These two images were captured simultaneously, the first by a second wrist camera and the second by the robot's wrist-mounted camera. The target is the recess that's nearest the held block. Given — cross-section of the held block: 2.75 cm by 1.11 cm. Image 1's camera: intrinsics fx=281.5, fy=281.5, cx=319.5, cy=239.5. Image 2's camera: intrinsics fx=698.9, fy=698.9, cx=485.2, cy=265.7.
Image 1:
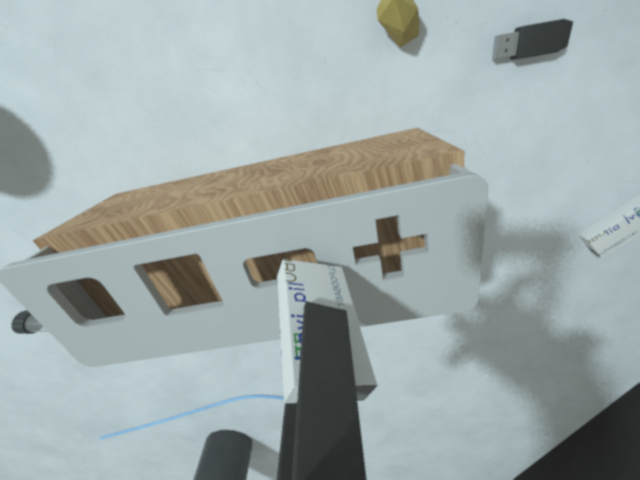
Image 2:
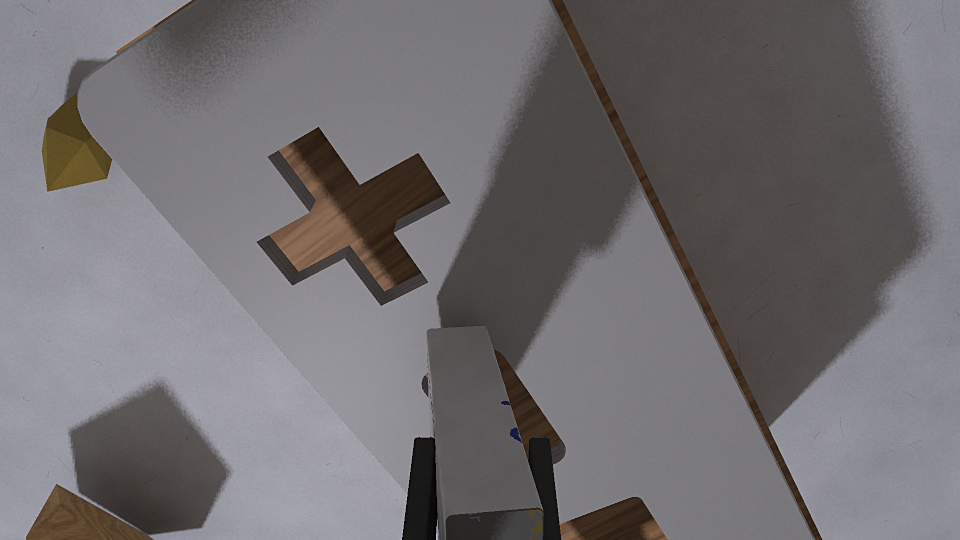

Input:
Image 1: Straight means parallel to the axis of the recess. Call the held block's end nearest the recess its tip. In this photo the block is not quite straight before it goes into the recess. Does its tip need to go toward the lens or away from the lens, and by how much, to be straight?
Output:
Away from the lens, 9°

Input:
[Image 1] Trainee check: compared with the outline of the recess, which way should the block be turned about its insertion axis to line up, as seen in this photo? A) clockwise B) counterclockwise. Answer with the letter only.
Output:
B

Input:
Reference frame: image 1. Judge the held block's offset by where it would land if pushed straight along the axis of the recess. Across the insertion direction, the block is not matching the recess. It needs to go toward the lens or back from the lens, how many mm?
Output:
Back from the lens, 5 mm.

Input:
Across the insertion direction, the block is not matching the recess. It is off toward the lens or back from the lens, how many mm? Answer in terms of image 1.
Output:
Toward the lens, 5 mm.

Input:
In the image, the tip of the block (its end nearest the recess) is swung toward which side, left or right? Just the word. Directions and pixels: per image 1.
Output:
left

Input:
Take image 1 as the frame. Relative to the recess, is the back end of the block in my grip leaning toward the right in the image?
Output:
Yes

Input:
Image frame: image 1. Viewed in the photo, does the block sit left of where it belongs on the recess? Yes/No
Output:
No
